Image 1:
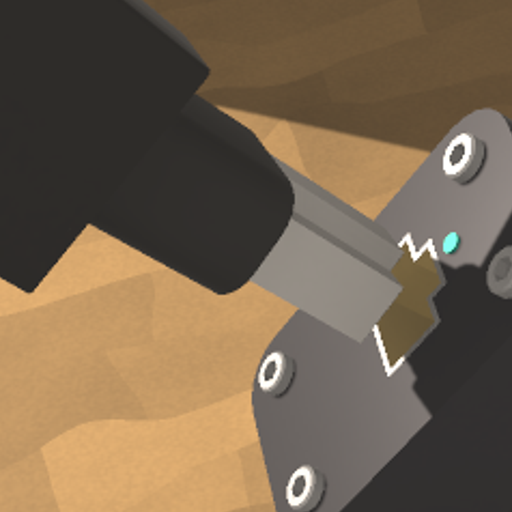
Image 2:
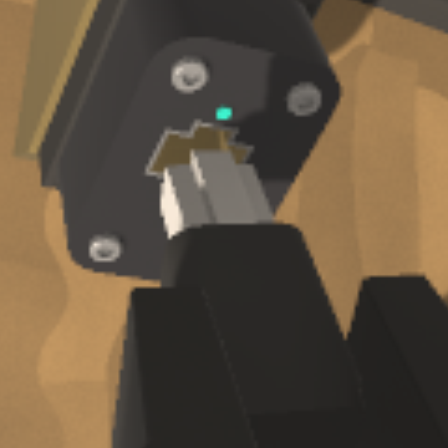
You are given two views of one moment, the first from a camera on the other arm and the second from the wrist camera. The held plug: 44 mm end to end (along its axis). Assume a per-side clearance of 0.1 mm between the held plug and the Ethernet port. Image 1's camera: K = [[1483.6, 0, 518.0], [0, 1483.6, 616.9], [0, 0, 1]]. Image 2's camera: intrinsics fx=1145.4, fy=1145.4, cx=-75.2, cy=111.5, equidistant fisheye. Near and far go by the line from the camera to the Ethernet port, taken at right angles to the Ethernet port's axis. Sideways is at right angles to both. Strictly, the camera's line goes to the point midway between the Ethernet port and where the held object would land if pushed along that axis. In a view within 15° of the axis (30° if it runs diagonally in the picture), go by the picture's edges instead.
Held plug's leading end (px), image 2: (205, 183)
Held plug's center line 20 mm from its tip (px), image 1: (192, 185)
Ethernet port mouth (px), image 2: (199, 160)
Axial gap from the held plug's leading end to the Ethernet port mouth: 5 mm
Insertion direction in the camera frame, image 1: [0.71, 0.23, 0.66]
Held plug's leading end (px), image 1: (361, 287)
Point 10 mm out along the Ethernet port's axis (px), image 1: (317, 264)
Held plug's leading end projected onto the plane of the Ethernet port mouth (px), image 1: (398, 304)
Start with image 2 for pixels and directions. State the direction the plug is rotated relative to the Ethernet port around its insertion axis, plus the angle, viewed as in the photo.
counterclockwise, 14°
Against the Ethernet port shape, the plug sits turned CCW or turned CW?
CCW
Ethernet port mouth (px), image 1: (399, 304)
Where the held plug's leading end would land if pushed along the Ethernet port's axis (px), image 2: (198, 160)
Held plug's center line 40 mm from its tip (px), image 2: (281, 412)
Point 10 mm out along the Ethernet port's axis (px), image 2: (213, 211)
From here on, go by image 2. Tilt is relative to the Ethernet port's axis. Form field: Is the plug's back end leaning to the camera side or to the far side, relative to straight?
The back end leans 4° to the camera side.
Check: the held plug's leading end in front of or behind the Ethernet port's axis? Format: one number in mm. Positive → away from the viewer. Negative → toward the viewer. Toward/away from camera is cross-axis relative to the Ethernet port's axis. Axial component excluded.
0
